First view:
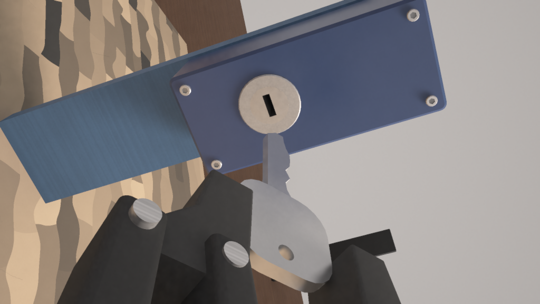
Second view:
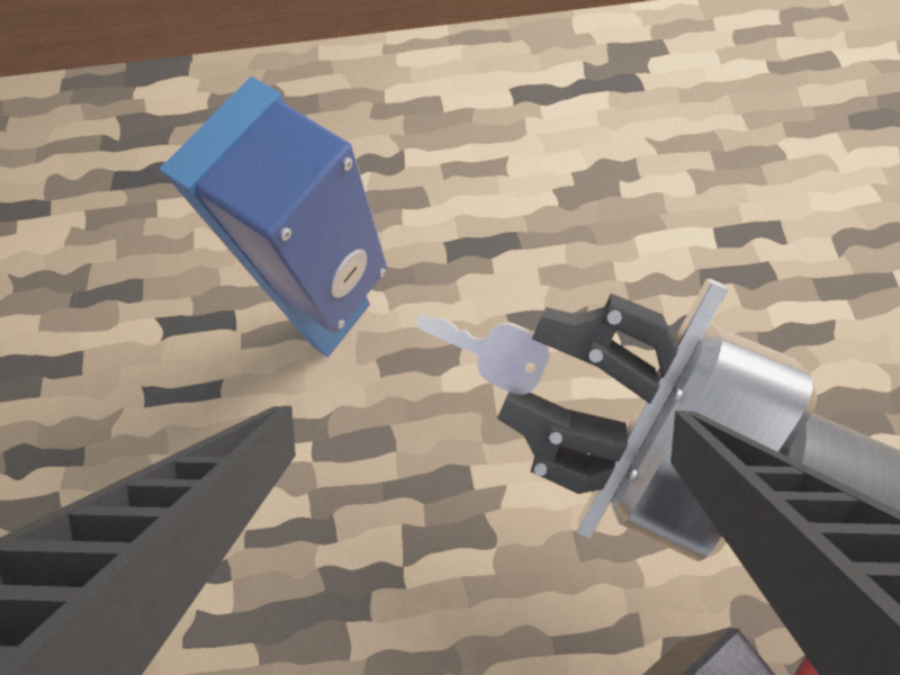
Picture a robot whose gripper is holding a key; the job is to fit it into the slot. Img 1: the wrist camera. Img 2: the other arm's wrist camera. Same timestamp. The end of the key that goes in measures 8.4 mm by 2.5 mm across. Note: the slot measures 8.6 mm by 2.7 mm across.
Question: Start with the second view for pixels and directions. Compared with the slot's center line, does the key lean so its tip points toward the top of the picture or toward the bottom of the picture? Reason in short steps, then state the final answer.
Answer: Tip at [418, 316]
50 mm back along its center line: [533, 367]
If it were straight, that would be at [523, 386]
The difference has a component of 21.0 px toward the top of the picture
At about 2.59 px/mm, that's 21.0 / 2.59 = 8.1 mm
Its rear end leans asin(8.1 / 50) = 9° that way, so its tip points toward the bottom of the picture
So: Down
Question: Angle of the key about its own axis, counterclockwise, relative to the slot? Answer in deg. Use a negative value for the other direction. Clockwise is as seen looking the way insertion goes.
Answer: 36
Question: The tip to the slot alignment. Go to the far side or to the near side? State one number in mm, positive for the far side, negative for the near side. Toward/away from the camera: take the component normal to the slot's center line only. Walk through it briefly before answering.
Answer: The second view: tip at [418, 316], slot at [350, 274]
The first view: tip at [277, 137], slot at [269, 105]
Let g be the gap along the axis, d the offset away from the second view's camera, and s the offset downward in the second view
s ≈ -0.9 mm
In the second view it looks 31.4 mm out along the axis: 0.92 g + 0.4 d = 31.4
In the first view it looks 3.7 mm across the axis (right is positive): -0.74 d - 0.67 s = 3.7
Solving: g = 36.0 mm, d = -4.2 mm
So: 4.2
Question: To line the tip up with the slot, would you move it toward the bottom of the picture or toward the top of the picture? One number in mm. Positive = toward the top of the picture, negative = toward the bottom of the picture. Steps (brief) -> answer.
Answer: Tip at [418, 316], slot at [350, 274]
Gap along the axis ≈ 36.1 mm
Pushed straight in, it lands at [347, 270]
Its miss has a component of 2.2 px toward the top of the picture
Scale that way ≈ 2.39 px/mm
Offset = 2.2 / 2.39 = 0.9 mm
So: -0.9
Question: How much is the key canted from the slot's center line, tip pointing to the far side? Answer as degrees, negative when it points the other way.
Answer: -3
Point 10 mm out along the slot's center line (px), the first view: [268, 114]
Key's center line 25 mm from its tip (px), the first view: [278, 188]
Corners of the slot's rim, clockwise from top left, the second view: [355, 265], [357, 268], [344, 283], [343, 281]
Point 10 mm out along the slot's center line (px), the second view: [368, 287]
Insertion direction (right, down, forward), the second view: [-0.82, -0.54, 0.20]
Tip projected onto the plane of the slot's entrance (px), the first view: [280, 101]
